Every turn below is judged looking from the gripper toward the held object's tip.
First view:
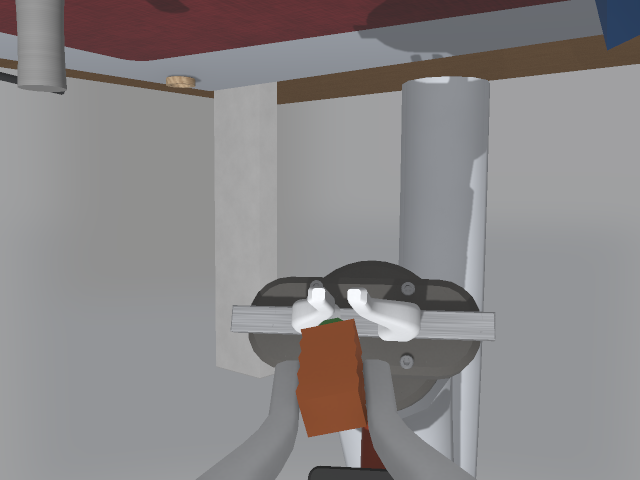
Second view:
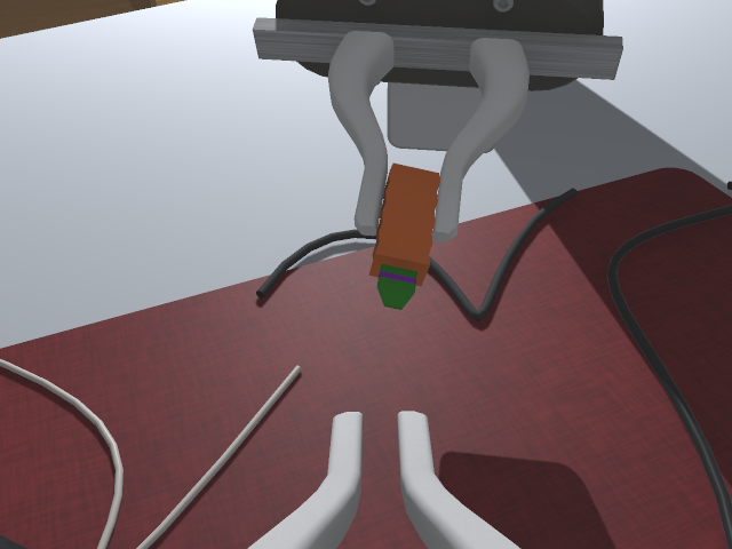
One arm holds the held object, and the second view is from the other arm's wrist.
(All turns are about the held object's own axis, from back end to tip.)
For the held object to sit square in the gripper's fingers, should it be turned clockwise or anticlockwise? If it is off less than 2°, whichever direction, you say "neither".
clockwise

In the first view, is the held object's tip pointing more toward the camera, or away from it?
away

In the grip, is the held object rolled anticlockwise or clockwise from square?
anticlockwise
